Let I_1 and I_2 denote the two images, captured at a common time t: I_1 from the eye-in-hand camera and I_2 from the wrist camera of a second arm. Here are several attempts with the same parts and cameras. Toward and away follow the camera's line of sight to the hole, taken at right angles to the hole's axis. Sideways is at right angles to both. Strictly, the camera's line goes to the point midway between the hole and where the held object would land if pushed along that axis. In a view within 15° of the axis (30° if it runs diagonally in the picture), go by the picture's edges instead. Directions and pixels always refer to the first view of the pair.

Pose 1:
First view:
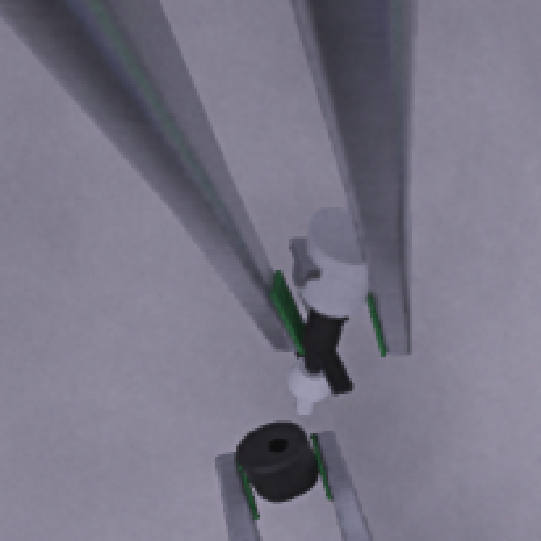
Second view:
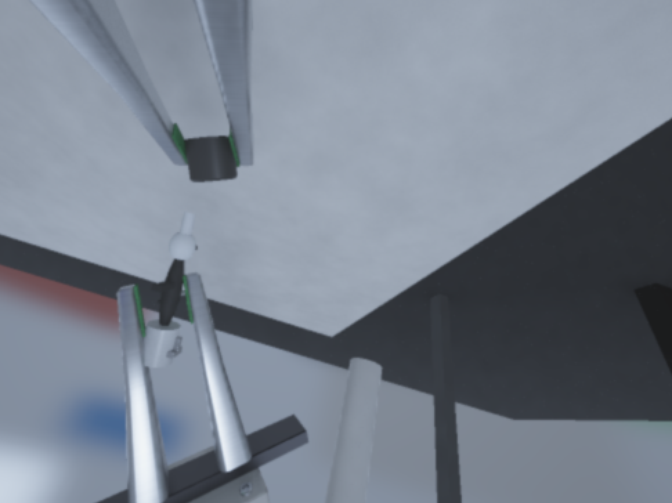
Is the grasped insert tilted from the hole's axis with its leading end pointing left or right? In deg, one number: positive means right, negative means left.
-16

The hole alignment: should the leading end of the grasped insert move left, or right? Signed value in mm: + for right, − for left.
-9.2

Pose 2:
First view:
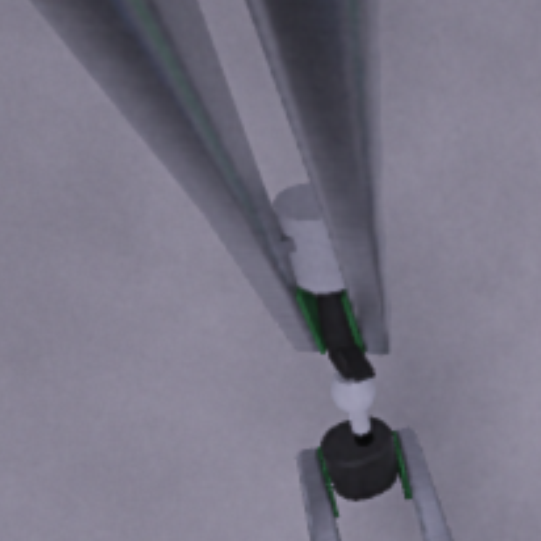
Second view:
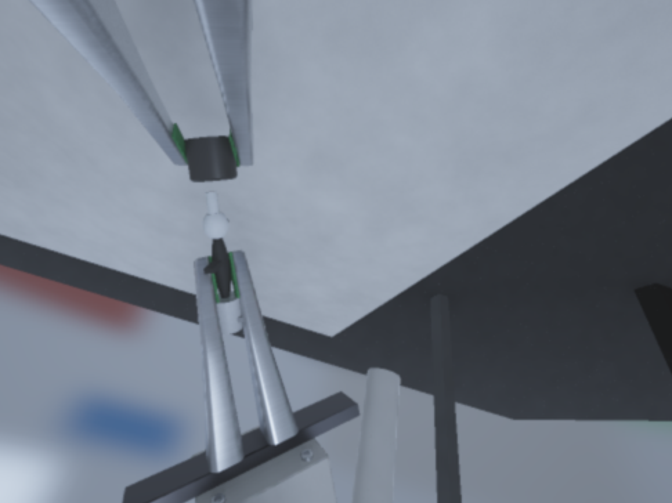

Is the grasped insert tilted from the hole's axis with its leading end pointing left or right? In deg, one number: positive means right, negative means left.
0

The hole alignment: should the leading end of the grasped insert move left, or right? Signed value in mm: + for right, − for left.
0.0

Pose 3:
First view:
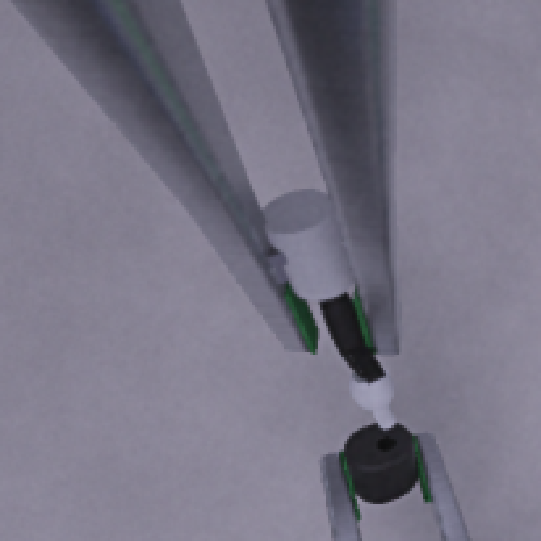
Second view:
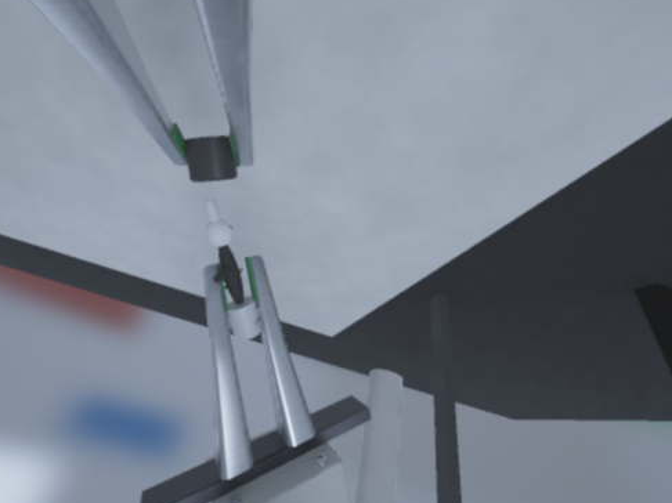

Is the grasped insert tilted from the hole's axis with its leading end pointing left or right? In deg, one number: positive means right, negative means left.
9

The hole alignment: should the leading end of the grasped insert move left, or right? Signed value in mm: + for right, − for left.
-1.2

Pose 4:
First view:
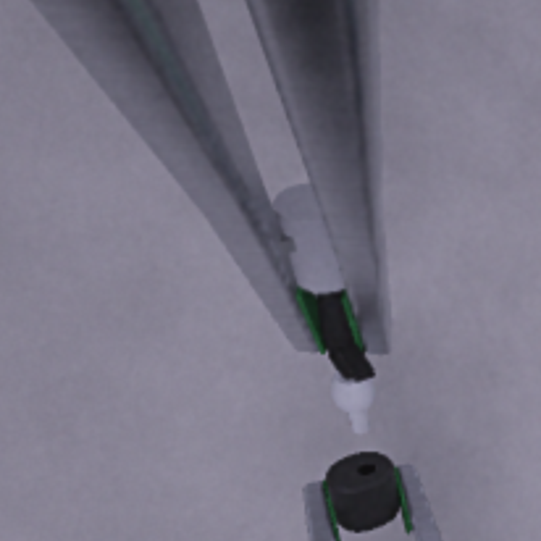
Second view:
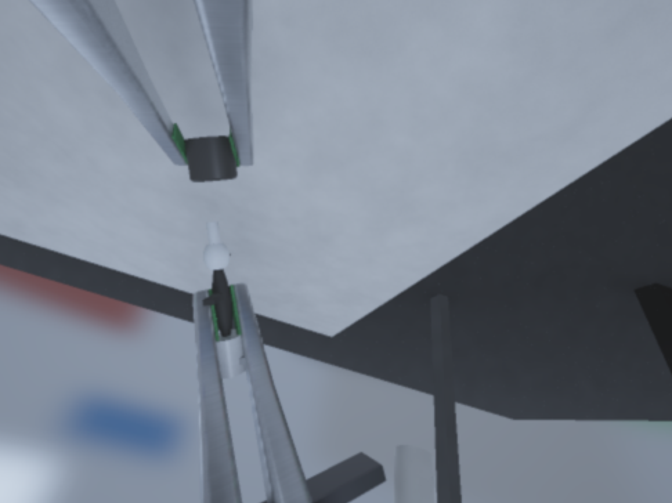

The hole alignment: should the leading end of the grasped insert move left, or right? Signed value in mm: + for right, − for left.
-0.8

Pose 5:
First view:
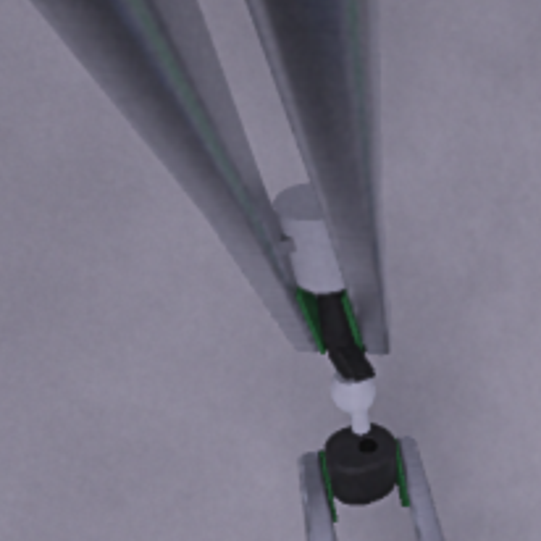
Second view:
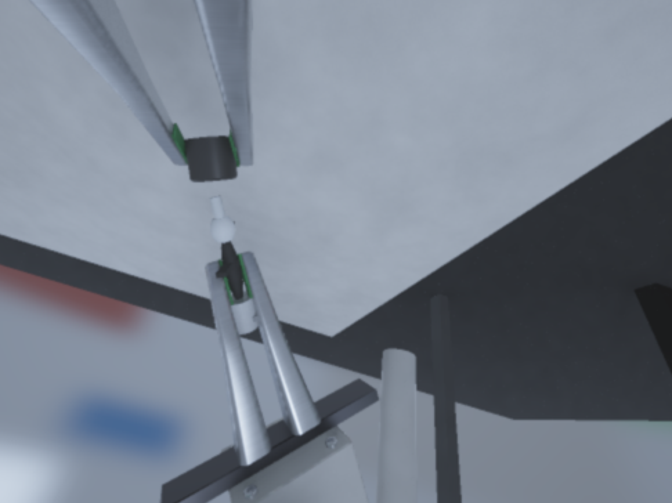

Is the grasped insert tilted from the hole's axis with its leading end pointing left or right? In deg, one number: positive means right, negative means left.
5

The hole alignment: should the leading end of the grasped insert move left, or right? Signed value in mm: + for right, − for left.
1.3

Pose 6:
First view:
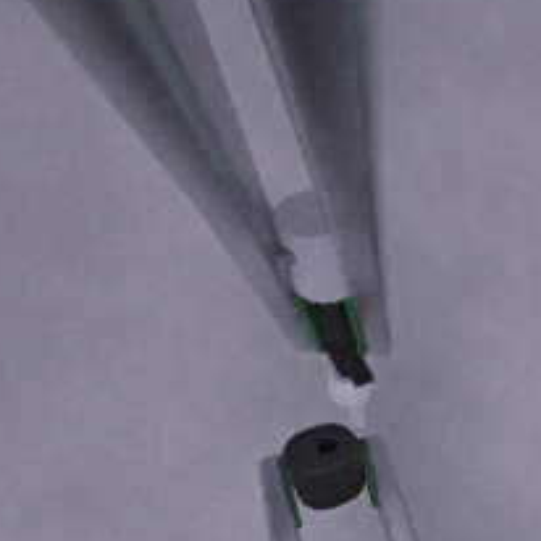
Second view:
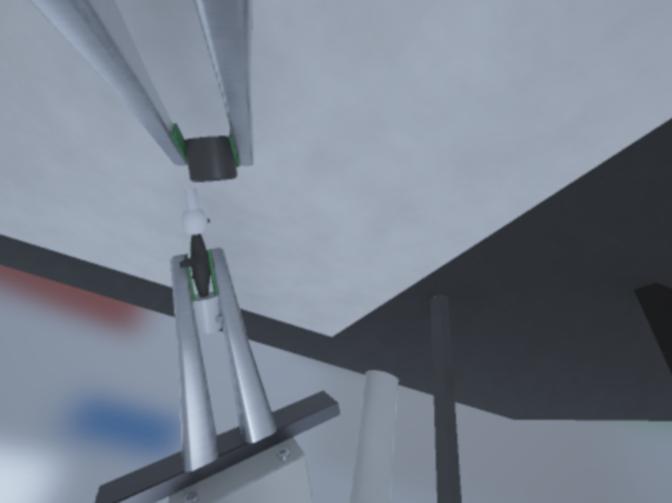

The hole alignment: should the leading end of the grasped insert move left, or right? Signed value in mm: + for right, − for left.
-8.8
